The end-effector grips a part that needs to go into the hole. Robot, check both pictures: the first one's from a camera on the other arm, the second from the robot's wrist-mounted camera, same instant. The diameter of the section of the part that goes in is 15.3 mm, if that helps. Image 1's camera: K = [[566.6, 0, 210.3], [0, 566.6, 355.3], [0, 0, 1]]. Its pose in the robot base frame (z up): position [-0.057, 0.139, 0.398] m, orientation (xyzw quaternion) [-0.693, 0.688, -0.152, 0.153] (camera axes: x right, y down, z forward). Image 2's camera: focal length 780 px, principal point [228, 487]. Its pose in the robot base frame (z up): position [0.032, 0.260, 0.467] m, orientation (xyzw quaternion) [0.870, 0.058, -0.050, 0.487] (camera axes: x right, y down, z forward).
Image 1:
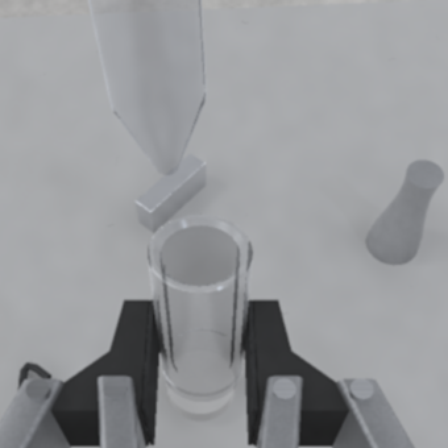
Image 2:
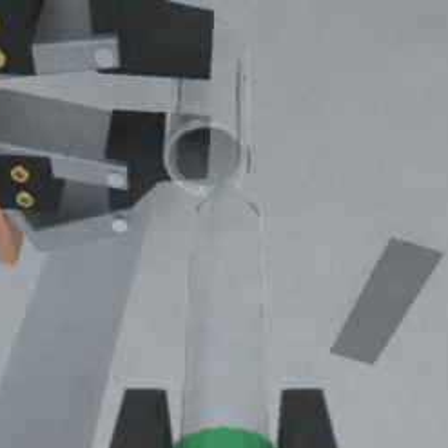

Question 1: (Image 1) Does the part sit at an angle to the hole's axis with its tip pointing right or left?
Right
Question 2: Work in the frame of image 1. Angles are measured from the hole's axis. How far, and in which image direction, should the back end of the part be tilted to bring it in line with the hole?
3° to the right
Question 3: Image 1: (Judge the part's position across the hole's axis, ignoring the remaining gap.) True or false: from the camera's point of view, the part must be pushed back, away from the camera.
False
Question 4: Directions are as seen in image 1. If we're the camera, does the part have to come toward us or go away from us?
toward us
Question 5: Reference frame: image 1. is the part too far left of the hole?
yes
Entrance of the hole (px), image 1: [200, 250]
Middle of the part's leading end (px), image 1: [167, 168]
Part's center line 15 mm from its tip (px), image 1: [157, 89]
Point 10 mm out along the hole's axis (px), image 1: [199, 212]
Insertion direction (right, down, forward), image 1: [0.00, 0.54, 0.84]
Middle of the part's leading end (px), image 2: [227, 185]
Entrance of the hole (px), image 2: [207, 160]
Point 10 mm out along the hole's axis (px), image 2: [206, 188]
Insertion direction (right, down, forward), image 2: [0.01, -0.85, 0.52]
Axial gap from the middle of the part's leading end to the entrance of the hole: 16.0 mm
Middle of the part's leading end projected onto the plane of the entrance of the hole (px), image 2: [227, 140]
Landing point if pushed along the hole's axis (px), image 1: [172, 233]
